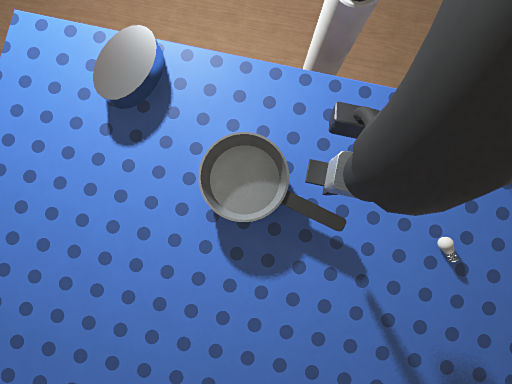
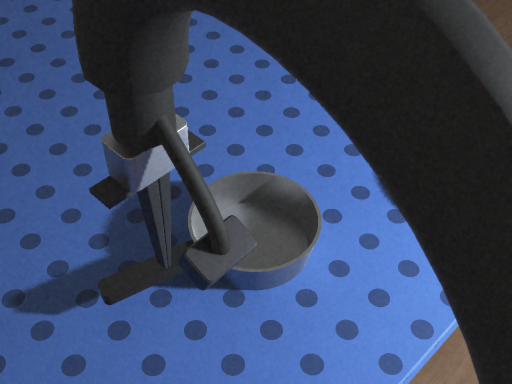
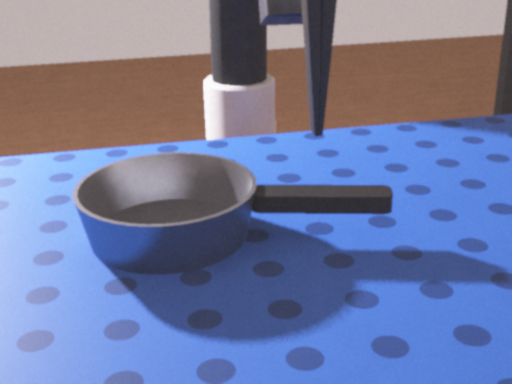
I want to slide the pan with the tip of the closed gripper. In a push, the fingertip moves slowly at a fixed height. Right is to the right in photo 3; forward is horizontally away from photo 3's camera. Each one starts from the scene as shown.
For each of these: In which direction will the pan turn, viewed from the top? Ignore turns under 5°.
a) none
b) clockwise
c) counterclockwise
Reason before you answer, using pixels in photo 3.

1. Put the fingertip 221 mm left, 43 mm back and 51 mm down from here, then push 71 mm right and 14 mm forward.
Center of mass: [178, 217]
Path: [22, 224] to [121, 214]
Looking along the push, its line passes 2 mm left of the center of mass.
That leaves almost no lever to turn it.
Answer: a

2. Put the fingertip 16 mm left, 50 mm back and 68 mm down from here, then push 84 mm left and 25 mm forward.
Center of mass: [178, 217]
Path: [298, 243] to [188, 230]
The line of the push goes through the center of mass.
That leaves almost no lever to turn it.
Answer: a

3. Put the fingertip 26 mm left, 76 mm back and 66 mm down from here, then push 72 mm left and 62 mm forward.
Center of mass: [178, 217]
Path: [286, 259] to [192, 221]
Looking along the push, its line passes 13 mm right of the center of mass.
Pushing on the right turns it counterclockwise.
Answer: c
